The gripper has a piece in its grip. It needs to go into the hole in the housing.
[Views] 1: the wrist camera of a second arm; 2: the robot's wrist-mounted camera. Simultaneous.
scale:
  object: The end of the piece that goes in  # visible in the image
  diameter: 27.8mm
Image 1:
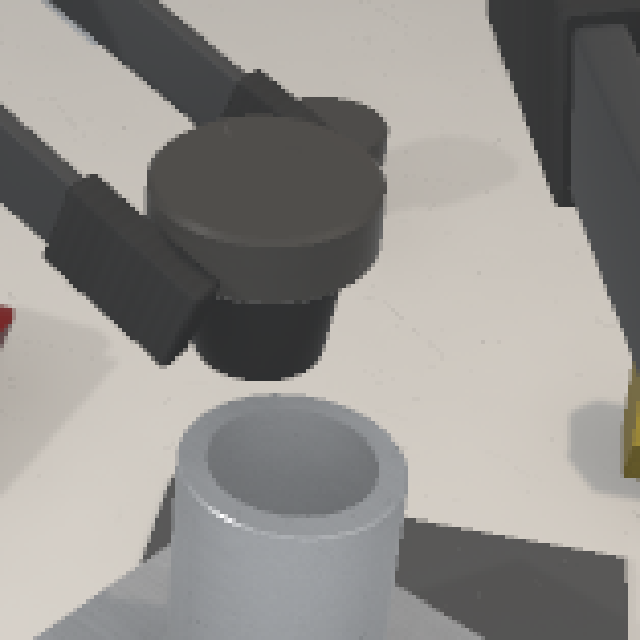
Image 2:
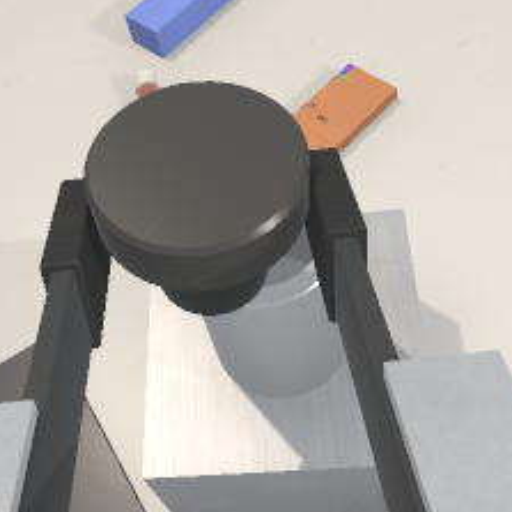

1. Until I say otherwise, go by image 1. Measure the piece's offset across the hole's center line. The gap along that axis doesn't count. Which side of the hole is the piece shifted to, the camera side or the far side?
The far side, 16.6 mm.
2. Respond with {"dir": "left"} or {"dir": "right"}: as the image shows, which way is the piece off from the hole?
{"dir": "left"}
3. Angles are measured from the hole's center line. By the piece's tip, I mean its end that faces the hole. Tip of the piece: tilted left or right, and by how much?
Right by 2°
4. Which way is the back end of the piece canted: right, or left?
It's canted left.
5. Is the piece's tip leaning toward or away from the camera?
It's leaning away from the camera.
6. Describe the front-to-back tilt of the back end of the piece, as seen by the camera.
Leaning toward the camera
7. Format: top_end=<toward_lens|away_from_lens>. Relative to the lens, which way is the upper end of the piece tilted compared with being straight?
top_end=toward_lens
